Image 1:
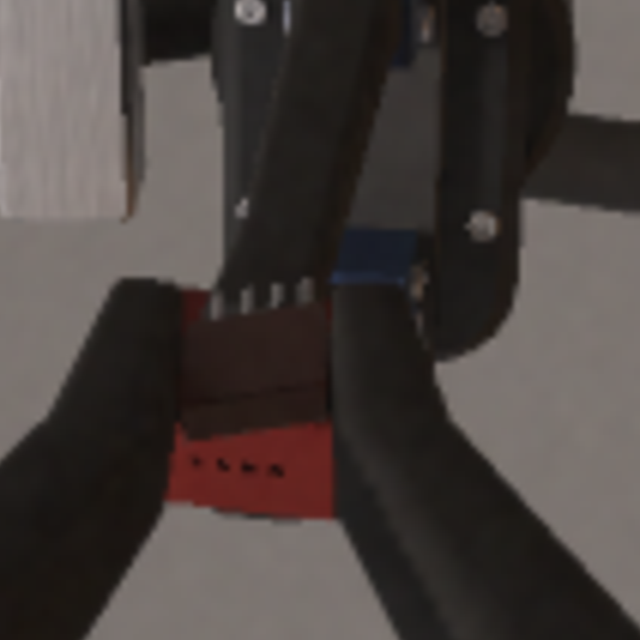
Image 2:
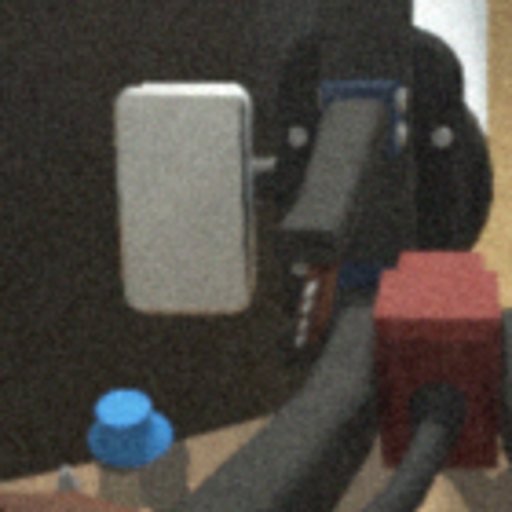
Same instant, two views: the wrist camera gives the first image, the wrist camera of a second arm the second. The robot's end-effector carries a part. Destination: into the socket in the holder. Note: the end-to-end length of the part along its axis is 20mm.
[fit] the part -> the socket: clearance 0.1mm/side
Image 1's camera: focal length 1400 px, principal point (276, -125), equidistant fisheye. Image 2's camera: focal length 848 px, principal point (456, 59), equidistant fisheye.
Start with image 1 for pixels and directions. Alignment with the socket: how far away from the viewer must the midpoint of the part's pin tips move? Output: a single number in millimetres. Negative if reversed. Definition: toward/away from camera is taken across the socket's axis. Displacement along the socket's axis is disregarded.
20.5

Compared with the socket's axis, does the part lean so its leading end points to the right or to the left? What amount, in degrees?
left, 9.3 deg

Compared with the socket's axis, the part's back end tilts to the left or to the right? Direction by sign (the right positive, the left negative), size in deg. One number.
9.3

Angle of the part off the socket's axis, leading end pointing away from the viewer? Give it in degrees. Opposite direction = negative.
3.3

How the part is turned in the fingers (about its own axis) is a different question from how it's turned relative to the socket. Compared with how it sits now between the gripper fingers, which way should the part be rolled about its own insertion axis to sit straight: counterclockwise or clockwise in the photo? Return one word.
clockwise

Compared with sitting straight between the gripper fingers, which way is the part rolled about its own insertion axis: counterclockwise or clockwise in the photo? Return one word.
counterclockwise
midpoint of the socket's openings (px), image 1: (236, 467)
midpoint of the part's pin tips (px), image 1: (262, 289)
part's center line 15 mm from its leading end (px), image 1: (256, 379)
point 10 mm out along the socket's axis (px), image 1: (211, 529)
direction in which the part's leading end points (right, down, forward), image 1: [0.02, -0.19, 0.98]
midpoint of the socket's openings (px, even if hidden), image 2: (443, 311)
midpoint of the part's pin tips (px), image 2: (302, 321)
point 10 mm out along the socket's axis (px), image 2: (445, 281)
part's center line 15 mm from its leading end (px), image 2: (320, 292)
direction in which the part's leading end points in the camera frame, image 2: [-0.02, 0.01, -1.00]
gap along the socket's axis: 2.1 mm
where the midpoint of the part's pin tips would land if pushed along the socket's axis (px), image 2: (299, 327)
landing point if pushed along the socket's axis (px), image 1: (266, 279)
